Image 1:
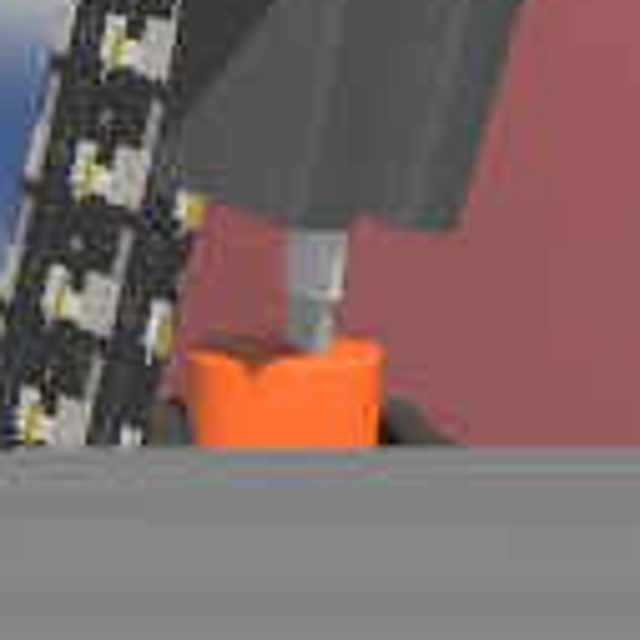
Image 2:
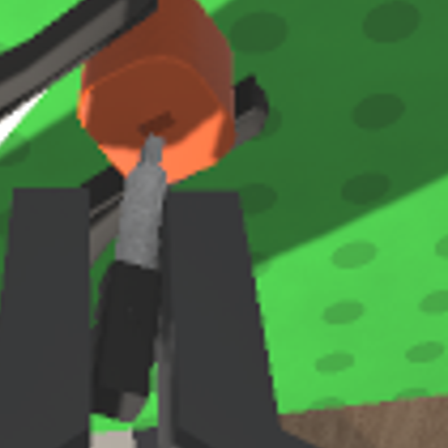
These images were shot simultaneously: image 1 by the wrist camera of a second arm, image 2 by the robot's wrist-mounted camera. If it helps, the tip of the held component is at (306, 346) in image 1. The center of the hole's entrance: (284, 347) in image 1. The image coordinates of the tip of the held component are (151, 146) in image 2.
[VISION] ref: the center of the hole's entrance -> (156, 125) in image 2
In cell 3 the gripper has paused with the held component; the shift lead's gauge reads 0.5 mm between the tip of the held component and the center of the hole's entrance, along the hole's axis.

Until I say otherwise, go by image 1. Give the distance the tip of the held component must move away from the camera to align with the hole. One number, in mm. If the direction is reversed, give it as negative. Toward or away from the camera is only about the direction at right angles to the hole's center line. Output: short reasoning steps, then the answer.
Image 1: leading end at (306, 346), hole at (284, 347)
Image 2: leading end at (151, 146), hole at (156, 125)
Let g be the gap along the axis, d the offset away from image 1's camera, and s the offset to the right in image 1
s ≈ 2.1 mm
In image 1 it looks 0.1 mm out along the axis: 0.98 g + 0.17 d = 0.1
In image 2 it looks -0.5 mm across the axis (right is positive): 0.82 d + 0.57 s = -0.5
Solving: g = 0.5 mm, d = -2.1 mm
=> 2.1
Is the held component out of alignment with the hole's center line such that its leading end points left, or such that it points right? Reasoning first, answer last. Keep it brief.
Leading end at (306, 346)
10 mm back along its center line: (316, 243)
If it were straight, that would be at (308, 240)
The difference has a component of 7.8 px right
At about 10.99 px/mm, that's 7.8 / 10.99 = 0.7 mm
Its tail end leans asin(0.7 / 10) = 4° that way, so its leading end points left
=> left
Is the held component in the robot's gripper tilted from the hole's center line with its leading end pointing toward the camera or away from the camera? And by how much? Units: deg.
away, 8 deg
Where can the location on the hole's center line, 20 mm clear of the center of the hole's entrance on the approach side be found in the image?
(287, 136)
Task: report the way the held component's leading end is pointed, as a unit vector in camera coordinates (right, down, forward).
[-0.05, 0.96, 0.27]
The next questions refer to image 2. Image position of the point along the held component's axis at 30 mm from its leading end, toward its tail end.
(120, 357)
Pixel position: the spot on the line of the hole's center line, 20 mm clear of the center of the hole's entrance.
(153, 242)
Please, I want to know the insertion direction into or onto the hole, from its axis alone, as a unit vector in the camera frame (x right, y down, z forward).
[0.07, -0.71, 0.70]
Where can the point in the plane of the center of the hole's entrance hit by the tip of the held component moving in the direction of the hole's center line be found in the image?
(151, 144)
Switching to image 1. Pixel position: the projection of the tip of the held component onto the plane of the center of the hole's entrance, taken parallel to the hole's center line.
(306, 351)
